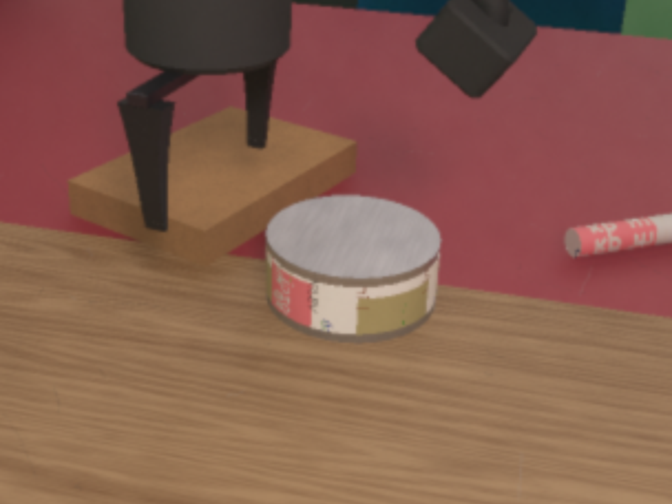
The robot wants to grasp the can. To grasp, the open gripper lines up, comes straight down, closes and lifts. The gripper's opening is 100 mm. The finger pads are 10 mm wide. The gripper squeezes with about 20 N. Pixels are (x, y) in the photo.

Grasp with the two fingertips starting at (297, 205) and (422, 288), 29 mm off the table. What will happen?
It's held firmly, and lifts cleanly.
